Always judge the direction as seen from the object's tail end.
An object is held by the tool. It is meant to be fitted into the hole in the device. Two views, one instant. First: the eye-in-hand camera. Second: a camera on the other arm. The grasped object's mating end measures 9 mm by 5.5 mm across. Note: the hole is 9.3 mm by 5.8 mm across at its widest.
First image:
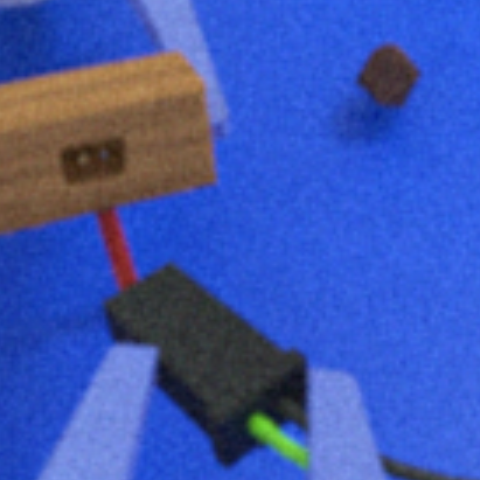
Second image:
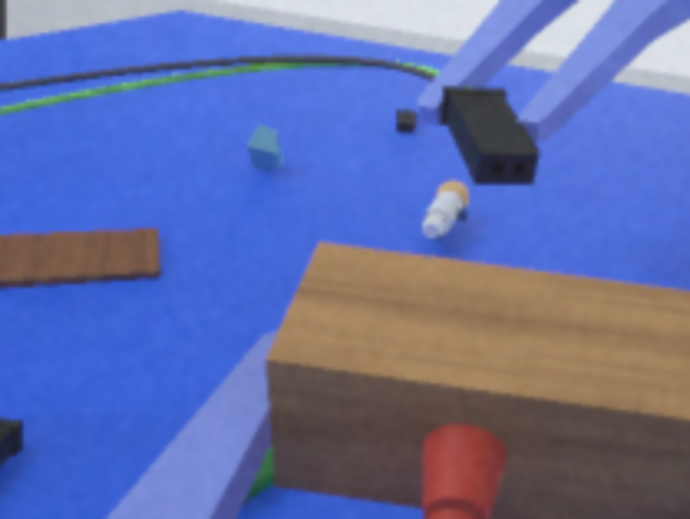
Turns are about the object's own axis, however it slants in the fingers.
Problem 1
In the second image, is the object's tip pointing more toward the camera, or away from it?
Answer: toward
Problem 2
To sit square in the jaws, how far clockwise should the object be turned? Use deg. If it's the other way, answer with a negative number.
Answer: +16
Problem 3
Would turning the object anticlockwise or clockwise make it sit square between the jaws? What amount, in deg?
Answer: clockwise, 16°
